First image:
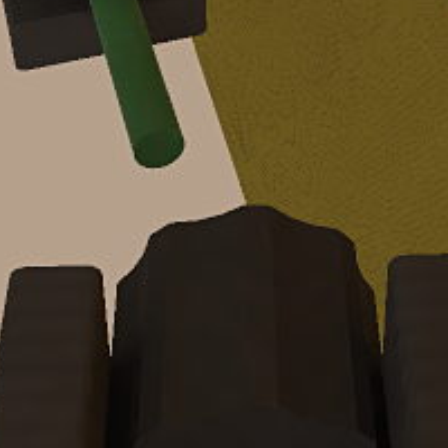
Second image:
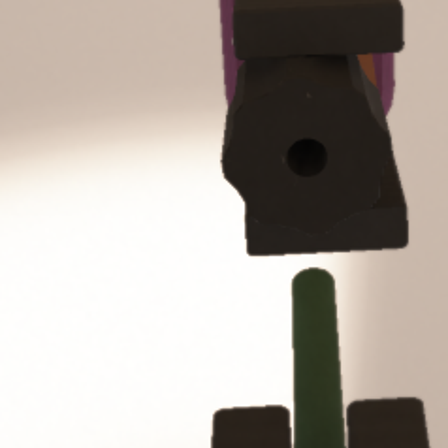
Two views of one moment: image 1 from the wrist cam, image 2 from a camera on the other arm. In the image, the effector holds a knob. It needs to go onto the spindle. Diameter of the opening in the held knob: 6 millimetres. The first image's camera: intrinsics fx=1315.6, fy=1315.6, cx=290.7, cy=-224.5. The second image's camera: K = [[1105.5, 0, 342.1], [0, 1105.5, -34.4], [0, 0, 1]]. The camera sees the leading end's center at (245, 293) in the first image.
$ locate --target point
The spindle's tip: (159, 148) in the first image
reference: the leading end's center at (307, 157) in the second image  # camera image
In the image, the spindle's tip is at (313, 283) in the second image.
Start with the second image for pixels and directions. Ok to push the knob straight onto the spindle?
Not yet. Tilt the knob's back end 15° closer to the camera, pivoting on its leading end. Move the knob 0.004 m farther from the camera. Then guide it straight on.
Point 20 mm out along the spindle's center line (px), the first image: (204, 292)
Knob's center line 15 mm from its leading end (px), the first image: (248, 436)
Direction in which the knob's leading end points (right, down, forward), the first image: [-0.04, -0.50, 0.87]
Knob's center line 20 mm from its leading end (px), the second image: (303, 108)
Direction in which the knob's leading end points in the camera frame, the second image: [0.06, 0.23, -0.97]
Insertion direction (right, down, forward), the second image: [0.05, 0.48, -0.88]
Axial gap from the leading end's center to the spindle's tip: 0.021 m
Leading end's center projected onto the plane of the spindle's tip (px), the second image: (311, 261)
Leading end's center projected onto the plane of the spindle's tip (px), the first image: (193, 141)
